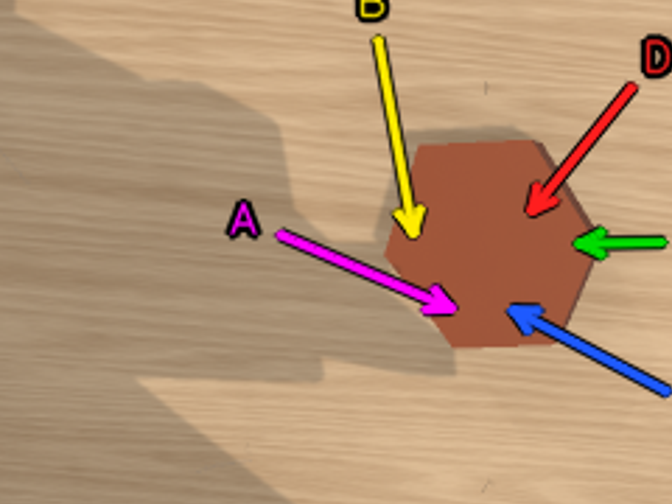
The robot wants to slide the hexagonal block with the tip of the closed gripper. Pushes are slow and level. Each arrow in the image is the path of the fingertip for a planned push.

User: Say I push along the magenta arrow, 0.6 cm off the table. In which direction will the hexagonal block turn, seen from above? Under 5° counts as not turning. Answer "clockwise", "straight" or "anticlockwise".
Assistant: anticlockwise
